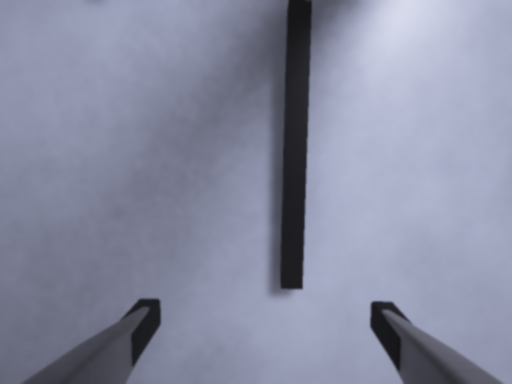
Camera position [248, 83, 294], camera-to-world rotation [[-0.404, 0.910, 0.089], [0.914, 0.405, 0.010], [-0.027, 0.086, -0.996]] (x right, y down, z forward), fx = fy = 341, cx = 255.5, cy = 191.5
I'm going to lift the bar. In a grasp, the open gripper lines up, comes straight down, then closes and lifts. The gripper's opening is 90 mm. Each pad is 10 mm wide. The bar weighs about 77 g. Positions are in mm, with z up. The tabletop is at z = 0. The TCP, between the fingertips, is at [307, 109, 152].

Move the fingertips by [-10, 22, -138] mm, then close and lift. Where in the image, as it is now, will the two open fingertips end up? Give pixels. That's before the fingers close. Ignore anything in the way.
[239, 240] and [348, 241]

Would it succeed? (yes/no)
yes

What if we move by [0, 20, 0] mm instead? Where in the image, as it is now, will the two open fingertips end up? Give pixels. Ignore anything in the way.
[203, 330] and [412, 333]

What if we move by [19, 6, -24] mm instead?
[173, 329] and [350, 331]
